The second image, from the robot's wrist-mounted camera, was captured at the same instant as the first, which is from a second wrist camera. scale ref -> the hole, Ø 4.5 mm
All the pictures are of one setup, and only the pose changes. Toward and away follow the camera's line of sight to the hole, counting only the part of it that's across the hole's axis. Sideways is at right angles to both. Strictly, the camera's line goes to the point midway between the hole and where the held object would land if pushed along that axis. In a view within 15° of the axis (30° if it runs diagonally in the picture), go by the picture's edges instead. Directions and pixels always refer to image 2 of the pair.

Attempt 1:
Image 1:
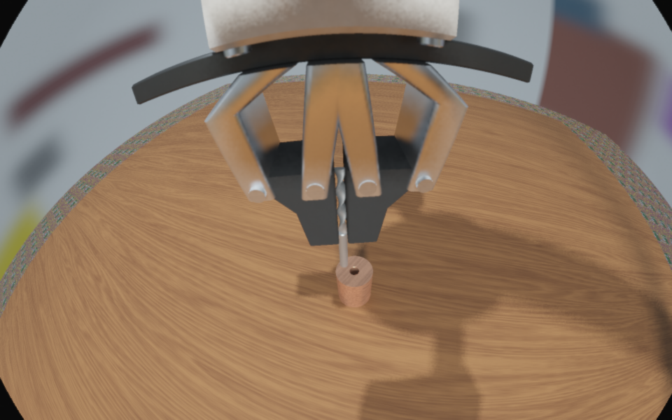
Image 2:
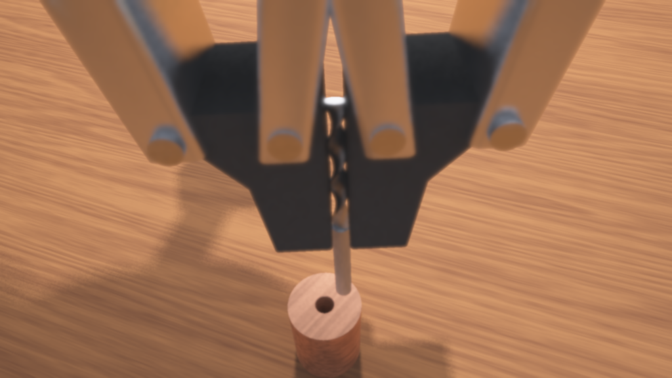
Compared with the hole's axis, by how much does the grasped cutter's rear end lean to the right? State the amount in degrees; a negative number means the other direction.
-0.8
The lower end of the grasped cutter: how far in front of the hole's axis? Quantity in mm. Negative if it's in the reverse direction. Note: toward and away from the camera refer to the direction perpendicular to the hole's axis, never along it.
-0.1
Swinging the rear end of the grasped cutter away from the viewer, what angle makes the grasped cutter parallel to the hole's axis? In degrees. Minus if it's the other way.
-2.3
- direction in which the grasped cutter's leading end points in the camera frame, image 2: [0.04, 0.70, 0.71]
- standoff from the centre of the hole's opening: 6.3 mm

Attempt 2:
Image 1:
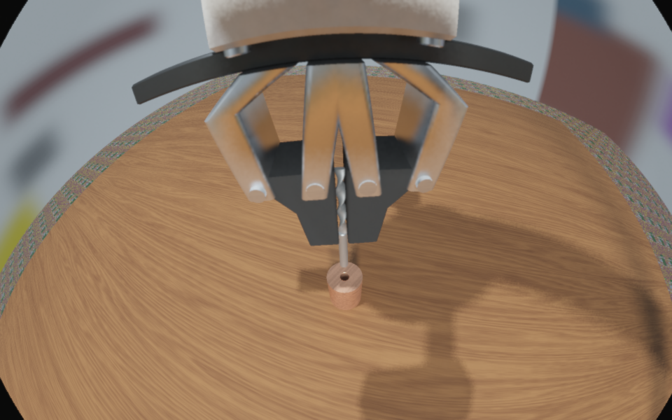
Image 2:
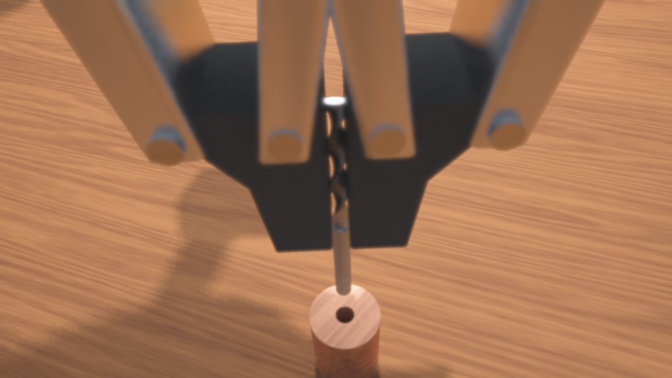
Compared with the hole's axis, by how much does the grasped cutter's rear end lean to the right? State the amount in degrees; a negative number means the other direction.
0.0
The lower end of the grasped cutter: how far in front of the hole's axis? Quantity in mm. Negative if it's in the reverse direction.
0.0
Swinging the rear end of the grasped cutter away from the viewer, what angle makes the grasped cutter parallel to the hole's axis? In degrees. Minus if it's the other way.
0.0
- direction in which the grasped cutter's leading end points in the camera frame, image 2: [0.04, 0.70, 0.71]
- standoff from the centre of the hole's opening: 11.3 mm

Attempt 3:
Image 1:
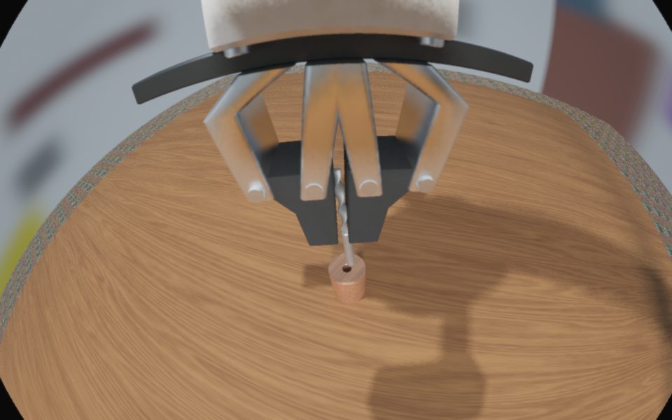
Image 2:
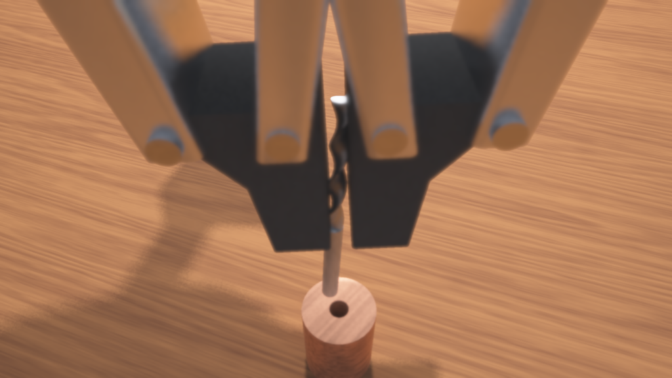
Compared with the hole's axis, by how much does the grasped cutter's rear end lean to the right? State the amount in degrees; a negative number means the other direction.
2.7
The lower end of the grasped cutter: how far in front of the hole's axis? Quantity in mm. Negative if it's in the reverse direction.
-1.1
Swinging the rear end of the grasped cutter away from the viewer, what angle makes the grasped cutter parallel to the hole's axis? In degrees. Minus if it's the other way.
-0.5
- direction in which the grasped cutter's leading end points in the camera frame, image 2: [-0.05, 0.71, 0.70]
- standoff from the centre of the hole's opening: 5.8 mm

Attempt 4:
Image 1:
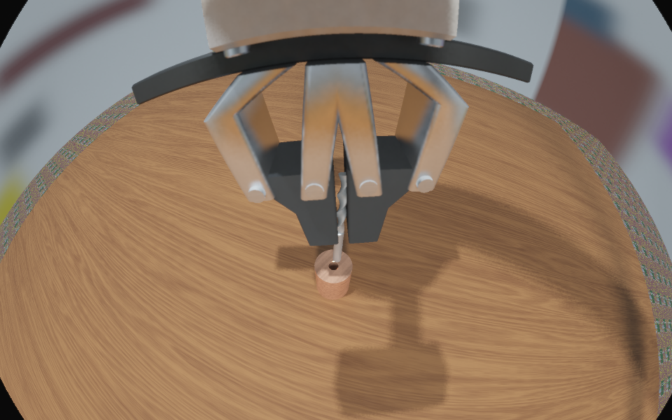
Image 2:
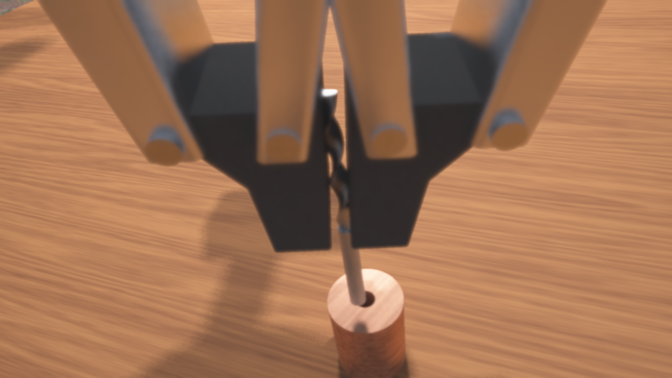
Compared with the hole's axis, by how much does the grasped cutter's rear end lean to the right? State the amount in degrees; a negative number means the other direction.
-0.4
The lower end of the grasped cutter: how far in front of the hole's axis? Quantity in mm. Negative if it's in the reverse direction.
2.0
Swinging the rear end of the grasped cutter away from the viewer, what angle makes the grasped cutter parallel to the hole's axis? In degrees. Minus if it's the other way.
-1.5
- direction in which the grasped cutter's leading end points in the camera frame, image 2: [0.13, 0.77, 0.62]
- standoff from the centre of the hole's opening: 2.6 mm

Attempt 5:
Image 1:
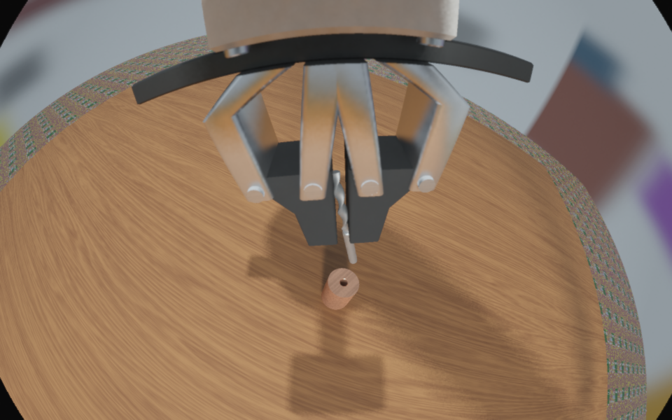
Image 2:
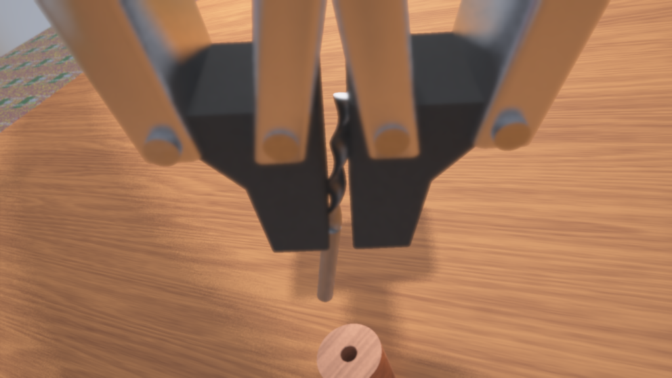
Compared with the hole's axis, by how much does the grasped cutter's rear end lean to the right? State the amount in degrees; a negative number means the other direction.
18.9
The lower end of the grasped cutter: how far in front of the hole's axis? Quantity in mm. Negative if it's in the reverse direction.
0.7
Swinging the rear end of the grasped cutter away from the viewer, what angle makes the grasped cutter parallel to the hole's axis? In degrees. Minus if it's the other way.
10.3
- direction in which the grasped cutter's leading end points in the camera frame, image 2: [-0.08, 0.74, 0.66]
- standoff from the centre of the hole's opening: 25.4 mm

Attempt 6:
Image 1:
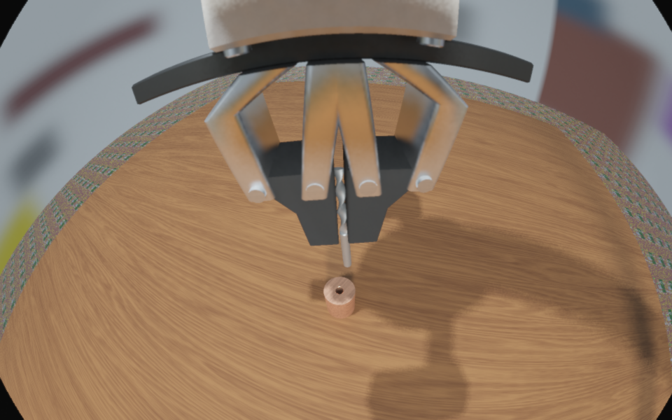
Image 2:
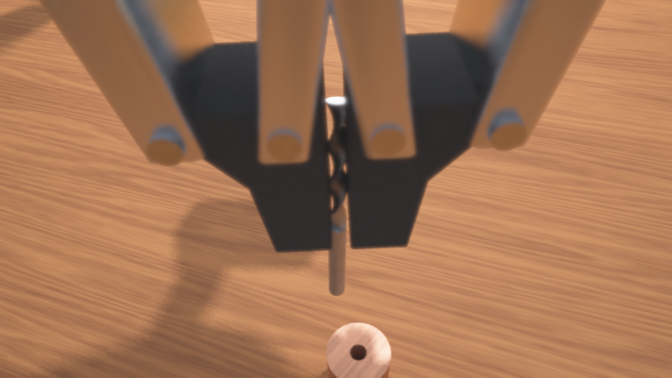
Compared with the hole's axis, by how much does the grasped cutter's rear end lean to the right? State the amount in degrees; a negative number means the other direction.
2.3
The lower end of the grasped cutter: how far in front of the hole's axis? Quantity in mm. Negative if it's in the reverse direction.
-1.3
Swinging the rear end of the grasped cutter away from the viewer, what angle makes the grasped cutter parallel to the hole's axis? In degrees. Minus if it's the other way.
-0.1
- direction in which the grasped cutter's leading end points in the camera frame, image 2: [0.00, 0.71, 0.71]
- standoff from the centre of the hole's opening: 29.4 mm
